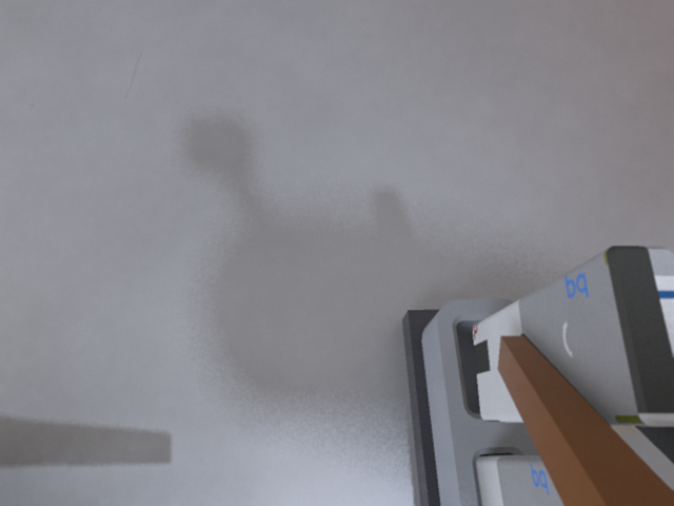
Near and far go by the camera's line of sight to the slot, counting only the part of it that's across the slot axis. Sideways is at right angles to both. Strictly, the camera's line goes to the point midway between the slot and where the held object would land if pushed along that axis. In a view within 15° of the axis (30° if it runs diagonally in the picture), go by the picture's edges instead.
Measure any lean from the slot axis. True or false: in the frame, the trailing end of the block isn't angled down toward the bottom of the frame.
False

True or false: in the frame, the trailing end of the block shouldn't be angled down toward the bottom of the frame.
True

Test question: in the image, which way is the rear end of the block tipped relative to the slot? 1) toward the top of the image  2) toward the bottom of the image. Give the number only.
2

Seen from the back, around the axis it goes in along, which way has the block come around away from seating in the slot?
Clockwise

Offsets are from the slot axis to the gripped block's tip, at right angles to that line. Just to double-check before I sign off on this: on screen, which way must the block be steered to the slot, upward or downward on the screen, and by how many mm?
Upward, 4.1 mm
